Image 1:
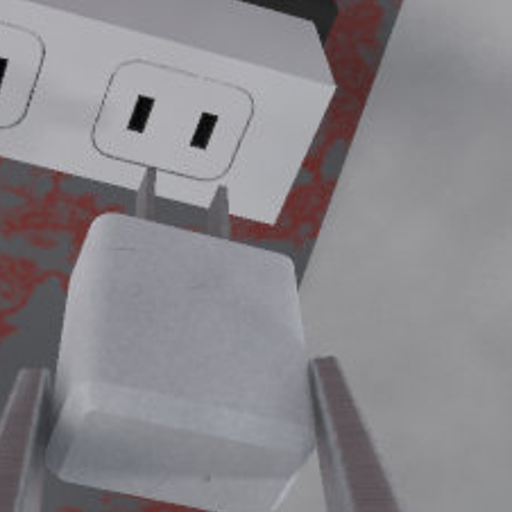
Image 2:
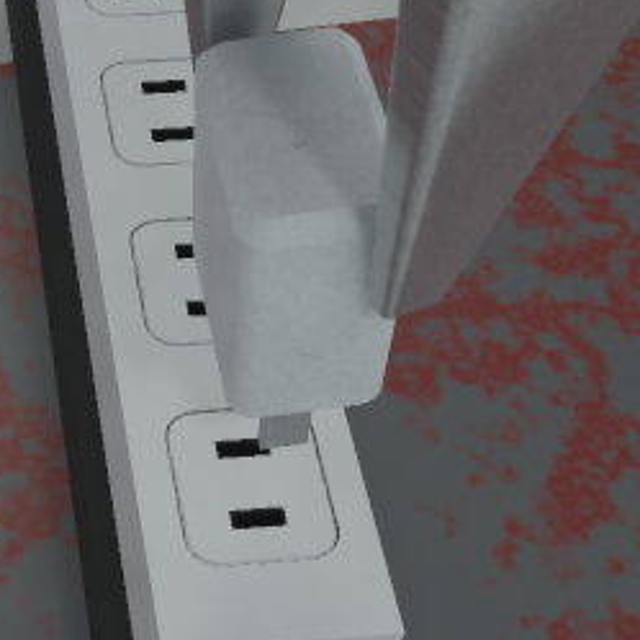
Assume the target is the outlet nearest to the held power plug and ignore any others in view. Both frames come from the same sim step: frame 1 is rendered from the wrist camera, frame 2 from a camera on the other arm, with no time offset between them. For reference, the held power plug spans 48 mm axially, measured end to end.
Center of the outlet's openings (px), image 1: [172, 122]
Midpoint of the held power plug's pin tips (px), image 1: [182, 188]
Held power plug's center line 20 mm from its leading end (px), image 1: [181, 283]
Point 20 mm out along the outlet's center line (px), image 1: [174, 190]
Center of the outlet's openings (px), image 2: [250, 482]
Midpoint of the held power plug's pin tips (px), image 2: [273, 406]
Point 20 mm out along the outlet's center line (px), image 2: [270, 395]
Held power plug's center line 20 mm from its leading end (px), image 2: [283, 303]
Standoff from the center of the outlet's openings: 19.3 mm
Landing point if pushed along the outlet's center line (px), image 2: [253, 489]
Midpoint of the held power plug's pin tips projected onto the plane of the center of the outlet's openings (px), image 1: [179, 123]

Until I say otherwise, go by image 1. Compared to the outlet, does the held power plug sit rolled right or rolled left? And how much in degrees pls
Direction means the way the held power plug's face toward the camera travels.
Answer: 0°

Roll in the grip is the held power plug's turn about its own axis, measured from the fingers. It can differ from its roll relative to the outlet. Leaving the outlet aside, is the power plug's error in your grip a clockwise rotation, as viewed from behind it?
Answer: Yes

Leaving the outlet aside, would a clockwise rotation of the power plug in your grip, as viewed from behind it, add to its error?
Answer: Yes

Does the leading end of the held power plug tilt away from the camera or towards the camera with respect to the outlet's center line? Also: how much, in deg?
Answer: 5° towards

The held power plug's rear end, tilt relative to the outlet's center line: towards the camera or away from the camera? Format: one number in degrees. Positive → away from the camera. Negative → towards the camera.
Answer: 5

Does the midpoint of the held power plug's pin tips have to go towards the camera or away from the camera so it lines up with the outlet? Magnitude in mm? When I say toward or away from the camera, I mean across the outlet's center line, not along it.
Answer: 0.3 mm towards

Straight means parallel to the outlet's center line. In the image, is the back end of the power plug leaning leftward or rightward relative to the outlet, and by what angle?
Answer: Leftward, 2°

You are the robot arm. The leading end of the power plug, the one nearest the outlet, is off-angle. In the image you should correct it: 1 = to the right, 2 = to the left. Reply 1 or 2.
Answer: 2

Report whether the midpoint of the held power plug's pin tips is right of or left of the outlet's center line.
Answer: Right

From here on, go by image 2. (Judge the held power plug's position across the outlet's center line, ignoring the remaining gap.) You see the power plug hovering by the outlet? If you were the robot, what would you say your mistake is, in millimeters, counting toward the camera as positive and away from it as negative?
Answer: +1.2 mm
